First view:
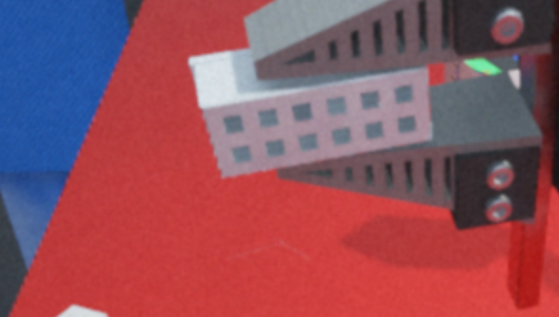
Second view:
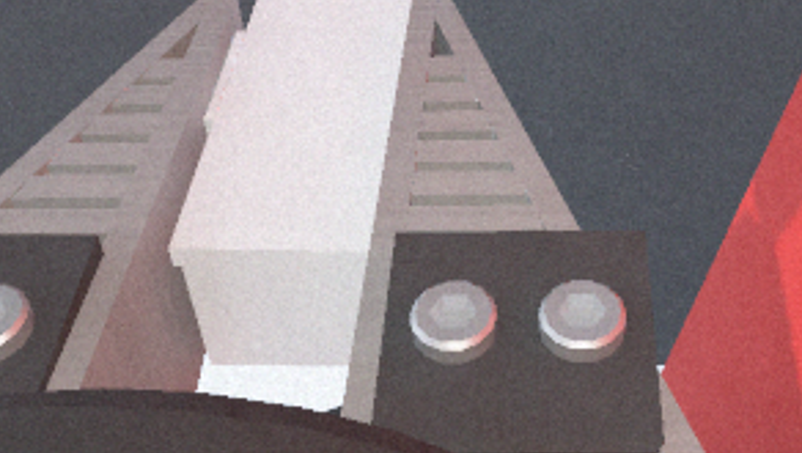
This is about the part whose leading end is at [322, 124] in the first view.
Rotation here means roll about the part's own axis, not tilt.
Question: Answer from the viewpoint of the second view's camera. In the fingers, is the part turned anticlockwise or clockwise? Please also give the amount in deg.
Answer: clockwise, 2°
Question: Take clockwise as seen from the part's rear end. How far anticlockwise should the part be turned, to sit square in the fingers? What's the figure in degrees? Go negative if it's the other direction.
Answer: 2
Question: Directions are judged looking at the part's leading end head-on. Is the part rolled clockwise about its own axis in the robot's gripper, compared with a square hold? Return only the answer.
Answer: no
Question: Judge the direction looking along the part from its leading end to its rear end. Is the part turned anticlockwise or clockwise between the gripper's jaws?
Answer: anticlockwise
